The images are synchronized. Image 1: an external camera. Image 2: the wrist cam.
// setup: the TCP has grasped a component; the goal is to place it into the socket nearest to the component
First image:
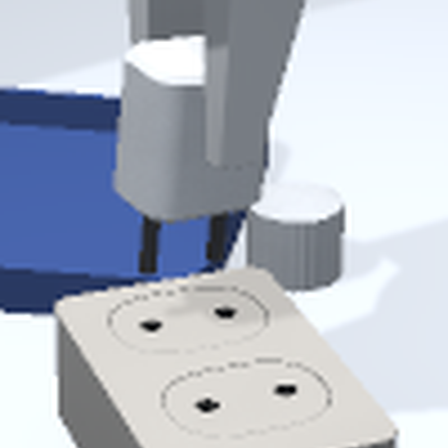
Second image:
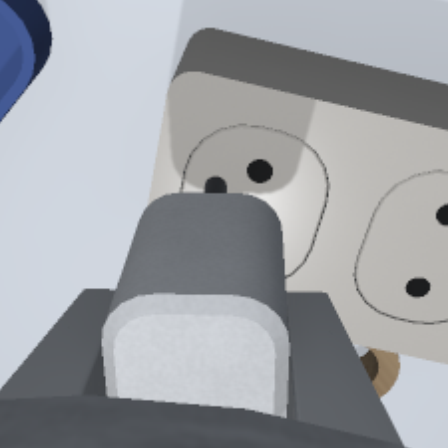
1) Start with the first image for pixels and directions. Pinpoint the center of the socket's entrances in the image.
[188, 319]
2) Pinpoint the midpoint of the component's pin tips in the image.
[181, 266]
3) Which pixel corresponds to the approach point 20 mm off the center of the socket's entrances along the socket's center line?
[188, 246]
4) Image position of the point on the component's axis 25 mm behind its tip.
[190, 174]
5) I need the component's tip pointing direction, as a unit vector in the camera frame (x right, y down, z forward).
[-0.16, 0.91, 0.39]
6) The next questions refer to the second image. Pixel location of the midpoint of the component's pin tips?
[216, 230]
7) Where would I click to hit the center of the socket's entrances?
[249, 210]
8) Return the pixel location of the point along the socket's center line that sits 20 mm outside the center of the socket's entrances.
[243, 260]
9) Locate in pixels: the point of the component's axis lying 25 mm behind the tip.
[209, 292]
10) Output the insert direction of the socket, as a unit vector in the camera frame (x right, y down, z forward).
[0.08, -0.55, 0.83]
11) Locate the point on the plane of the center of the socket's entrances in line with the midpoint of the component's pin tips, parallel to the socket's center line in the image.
[221, 203]
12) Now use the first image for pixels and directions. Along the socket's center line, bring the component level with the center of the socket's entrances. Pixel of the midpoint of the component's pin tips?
[181, 307]
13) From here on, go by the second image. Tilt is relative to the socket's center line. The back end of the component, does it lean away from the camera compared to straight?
No
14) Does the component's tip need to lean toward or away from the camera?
It needs to lean toward the camera.
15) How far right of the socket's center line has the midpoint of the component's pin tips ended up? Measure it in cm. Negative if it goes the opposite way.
-0.62
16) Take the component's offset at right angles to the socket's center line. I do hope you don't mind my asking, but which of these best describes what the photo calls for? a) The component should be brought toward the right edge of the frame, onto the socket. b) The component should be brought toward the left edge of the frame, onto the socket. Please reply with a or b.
a
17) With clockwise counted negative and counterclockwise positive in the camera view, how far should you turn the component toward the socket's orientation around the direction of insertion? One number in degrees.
-12°
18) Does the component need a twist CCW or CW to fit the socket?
It needs a 12° twist CW.
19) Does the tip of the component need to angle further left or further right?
Further right
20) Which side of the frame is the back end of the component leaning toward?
Right
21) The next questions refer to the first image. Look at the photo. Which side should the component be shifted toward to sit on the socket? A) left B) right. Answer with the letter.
B
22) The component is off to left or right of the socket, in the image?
Left
